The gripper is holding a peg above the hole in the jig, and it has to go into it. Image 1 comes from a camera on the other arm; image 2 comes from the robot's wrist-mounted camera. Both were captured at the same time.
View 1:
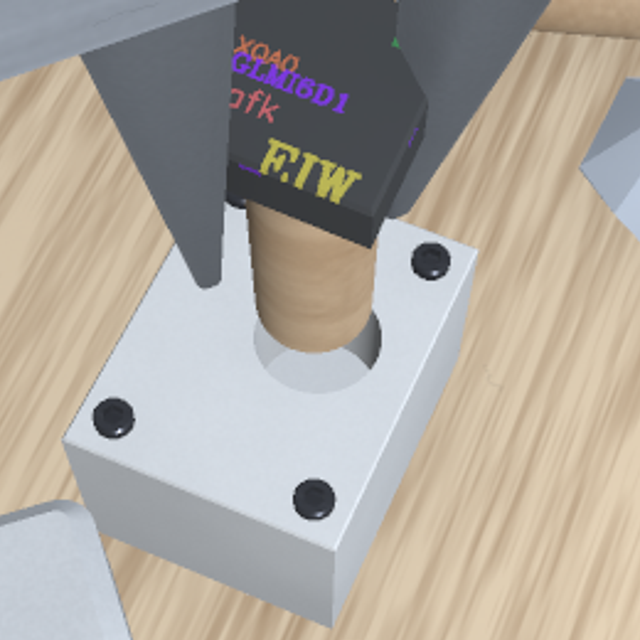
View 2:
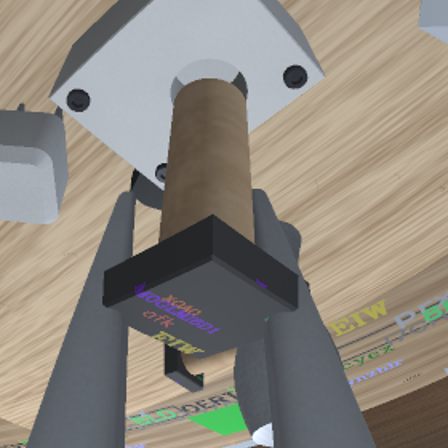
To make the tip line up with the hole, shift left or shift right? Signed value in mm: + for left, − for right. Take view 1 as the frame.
-0.6
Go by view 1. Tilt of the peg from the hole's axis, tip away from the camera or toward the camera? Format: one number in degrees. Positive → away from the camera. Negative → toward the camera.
7
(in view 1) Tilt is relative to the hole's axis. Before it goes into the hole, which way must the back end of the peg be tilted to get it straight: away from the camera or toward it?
The back end must be tilted 7° away from the camera.
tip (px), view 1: [313, 298]
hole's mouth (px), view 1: [317, 337]
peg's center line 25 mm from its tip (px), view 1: [313, 205]
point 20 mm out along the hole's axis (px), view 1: [318, 254]
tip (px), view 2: [210, 108]
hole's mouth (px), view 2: [209, 93]
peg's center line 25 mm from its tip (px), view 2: [207, 192]
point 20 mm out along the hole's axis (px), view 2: [213, 143]
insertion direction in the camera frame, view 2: [-0.04, -0.56, 0.83]
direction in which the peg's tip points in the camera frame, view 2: [0.02, -0.65, 0.76]
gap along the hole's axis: 8.3 mm
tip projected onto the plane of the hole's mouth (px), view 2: [208, 89]
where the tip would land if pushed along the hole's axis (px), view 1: [313, 331]
